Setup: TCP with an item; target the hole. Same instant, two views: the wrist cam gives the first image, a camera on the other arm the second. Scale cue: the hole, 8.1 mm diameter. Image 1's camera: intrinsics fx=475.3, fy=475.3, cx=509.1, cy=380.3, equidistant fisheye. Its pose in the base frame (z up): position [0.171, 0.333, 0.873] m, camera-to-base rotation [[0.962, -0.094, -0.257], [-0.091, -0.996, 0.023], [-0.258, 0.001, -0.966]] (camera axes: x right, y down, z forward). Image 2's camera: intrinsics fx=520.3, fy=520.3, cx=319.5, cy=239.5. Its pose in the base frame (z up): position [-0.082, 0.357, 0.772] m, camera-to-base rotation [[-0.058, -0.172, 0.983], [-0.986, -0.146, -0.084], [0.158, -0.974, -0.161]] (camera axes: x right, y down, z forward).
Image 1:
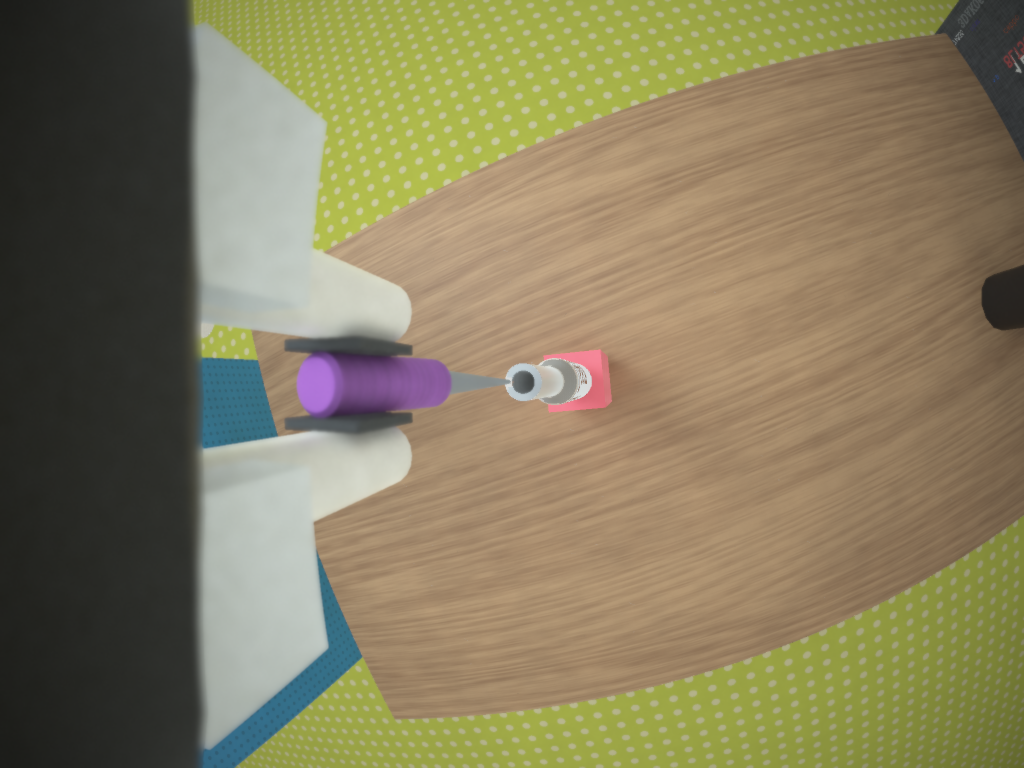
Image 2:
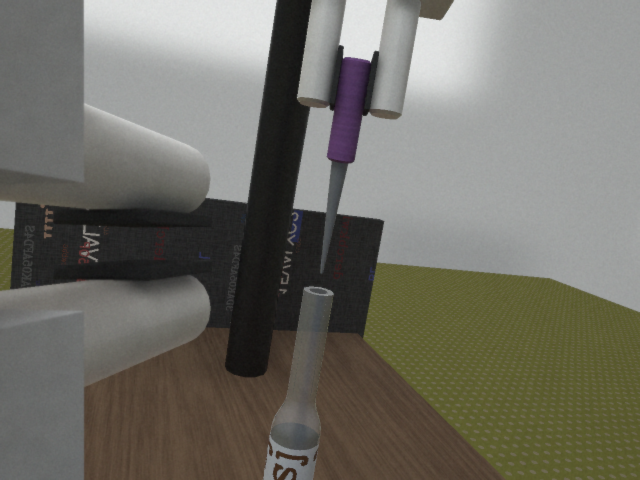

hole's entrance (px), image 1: [523, 382]
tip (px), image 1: [508, 381]
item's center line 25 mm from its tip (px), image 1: [475, 382]
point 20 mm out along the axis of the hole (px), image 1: [508, 382]
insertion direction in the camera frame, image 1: [0.26, 0.00, 0.97]
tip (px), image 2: [321, 272]
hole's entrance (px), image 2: [318, 291]
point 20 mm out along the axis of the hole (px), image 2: [326, 245]
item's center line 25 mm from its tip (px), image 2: [330, 216]
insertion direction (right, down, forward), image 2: [-0.16, 0.97, 0.16]
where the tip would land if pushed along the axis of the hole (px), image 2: [318, 292]
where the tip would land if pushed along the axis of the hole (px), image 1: [515, 381]

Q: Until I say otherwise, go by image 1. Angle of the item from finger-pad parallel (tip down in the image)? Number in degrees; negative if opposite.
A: 0

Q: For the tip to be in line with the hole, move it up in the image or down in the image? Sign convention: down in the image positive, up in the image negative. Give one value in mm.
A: 0.2

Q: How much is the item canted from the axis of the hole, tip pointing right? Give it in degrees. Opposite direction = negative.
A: 7

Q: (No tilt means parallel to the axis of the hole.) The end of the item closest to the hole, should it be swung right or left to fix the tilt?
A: It should be swung left.

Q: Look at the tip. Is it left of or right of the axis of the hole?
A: left

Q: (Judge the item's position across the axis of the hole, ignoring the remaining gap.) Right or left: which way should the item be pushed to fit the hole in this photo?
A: It should be pushed to the right.

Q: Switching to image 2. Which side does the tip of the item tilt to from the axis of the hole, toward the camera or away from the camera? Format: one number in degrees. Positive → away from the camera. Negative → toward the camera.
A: 7
